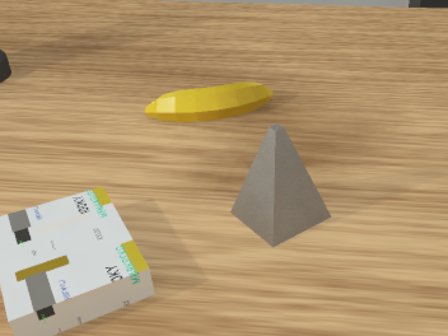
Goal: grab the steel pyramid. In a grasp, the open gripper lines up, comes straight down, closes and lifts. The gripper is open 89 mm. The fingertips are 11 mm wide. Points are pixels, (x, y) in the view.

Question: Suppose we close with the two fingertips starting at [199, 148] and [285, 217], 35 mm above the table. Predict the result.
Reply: The fingers miss it, and close on air.
